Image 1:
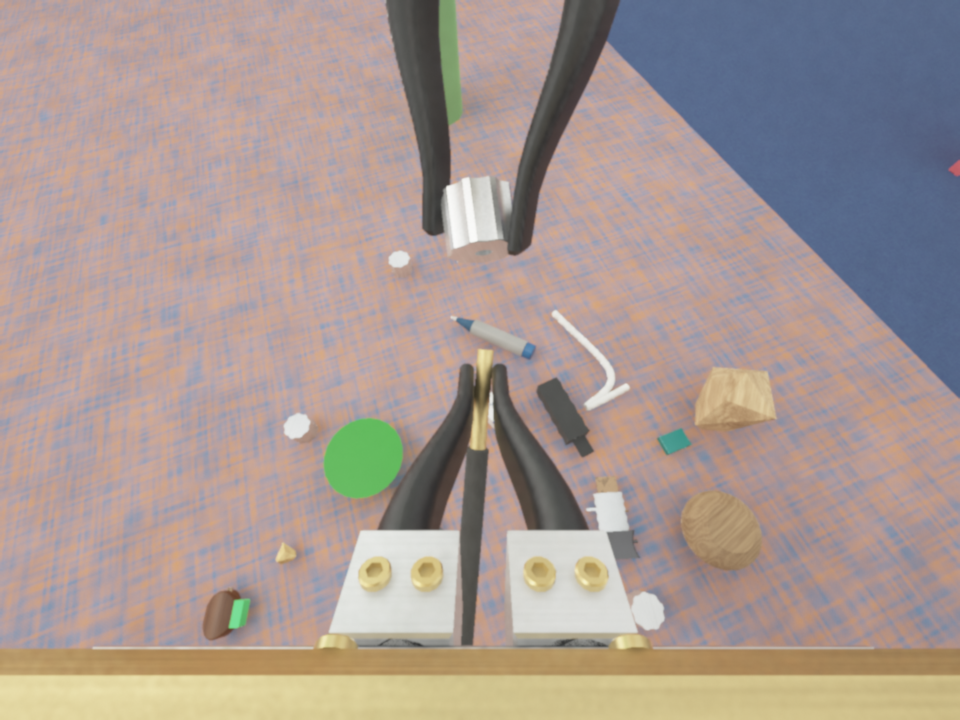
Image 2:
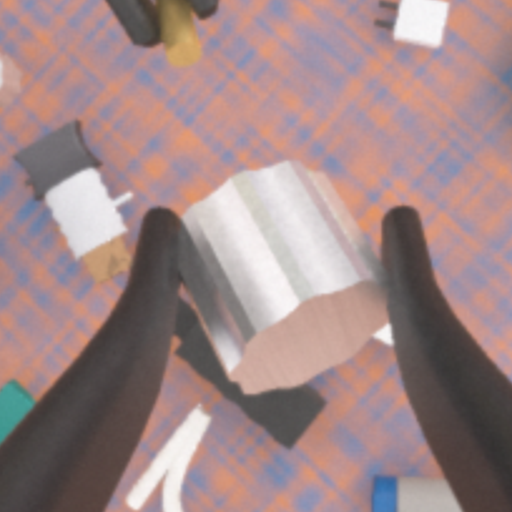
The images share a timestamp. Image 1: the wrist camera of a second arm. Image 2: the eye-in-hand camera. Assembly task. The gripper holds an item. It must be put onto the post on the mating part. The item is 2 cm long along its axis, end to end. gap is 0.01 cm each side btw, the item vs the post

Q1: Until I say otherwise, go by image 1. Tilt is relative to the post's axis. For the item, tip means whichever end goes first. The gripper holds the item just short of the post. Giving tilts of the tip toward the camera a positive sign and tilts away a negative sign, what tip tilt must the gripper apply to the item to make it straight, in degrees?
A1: -5.6°

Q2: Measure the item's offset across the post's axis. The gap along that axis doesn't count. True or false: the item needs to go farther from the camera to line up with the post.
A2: False

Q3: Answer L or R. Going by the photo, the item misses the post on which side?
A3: L

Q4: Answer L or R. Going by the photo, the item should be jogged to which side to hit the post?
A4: R

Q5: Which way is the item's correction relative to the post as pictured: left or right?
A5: Right

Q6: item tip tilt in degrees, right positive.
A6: 11.8
